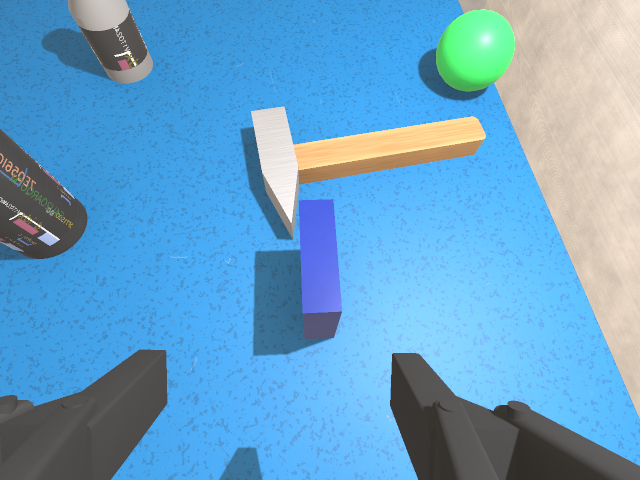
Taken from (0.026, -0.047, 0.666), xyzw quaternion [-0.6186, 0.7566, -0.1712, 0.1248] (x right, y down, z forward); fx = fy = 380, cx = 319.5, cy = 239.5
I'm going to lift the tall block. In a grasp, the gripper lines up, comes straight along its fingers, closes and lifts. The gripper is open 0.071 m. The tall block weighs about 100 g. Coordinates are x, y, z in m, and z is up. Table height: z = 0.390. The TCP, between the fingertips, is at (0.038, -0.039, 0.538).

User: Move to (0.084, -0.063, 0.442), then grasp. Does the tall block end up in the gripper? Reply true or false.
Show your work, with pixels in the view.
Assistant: Open fingertips: (259, 301) and (377, 303)
Their height above the table: 0.052 m
Way in: clear.
The fingers overlap it by 0.028 m from their tips.
Width at the pads: 0.021 m
Once gripped, the pads press on it head-on.
Weight: about 100 g
Center of mass: (317, 275)
The pads can hold that.
Answer: true
